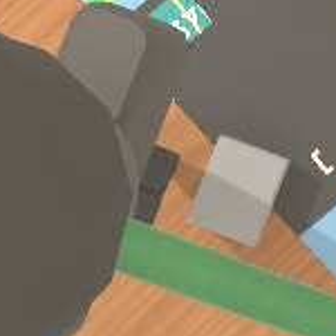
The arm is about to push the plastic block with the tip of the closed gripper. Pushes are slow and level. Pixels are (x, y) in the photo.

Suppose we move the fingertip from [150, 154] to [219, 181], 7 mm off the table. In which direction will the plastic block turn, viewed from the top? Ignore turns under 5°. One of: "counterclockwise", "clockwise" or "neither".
neither
